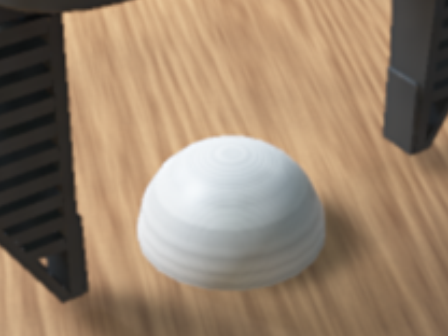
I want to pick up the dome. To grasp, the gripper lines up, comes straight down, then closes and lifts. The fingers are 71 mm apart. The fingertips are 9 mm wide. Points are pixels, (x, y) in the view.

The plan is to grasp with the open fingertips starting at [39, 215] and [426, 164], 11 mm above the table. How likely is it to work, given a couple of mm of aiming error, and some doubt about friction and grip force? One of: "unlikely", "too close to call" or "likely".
too close to call
